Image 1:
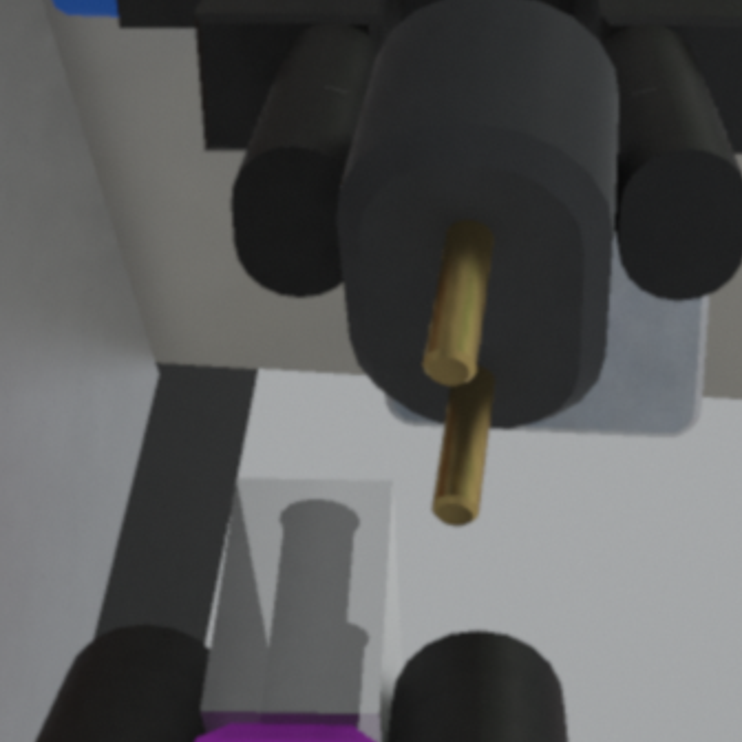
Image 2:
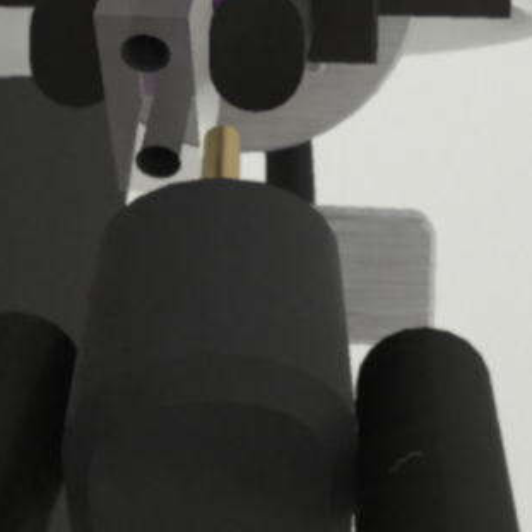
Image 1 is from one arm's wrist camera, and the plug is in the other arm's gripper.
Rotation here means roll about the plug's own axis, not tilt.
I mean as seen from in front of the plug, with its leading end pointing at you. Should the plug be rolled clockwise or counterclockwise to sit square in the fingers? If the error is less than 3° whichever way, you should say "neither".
neither
